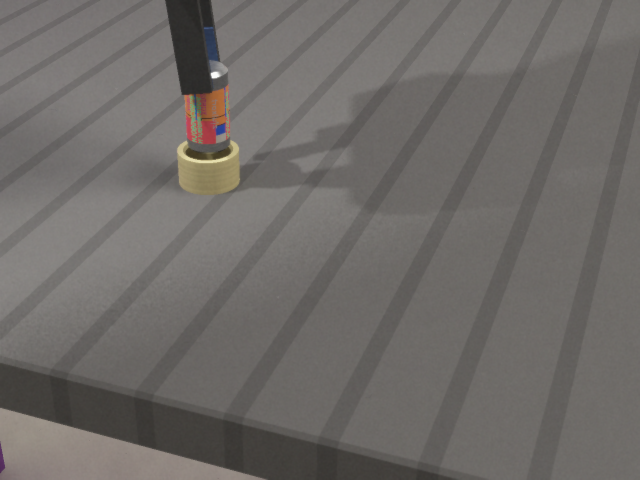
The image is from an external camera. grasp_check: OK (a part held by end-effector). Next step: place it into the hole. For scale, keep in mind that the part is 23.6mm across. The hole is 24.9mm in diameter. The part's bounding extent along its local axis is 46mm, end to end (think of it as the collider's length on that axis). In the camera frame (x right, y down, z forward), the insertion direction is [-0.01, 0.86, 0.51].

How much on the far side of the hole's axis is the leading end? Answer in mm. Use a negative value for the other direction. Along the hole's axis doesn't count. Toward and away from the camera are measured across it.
0.2
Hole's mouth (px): (208, 149)
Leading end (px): (209, 146)
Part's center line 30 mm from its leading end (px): (206, 95)
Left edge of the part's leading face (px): (191, 146)
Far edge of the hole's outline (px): (207, 139)
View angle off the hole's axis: 64 deg
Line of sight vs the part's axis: 65 deg
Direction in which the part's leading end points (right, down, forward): [-0.01, 0.86, 0.51]
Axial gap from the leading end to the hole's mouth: 1.7 mm
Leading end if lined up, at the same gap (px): (207, 146)
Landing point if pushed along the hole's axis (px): (209, 149)
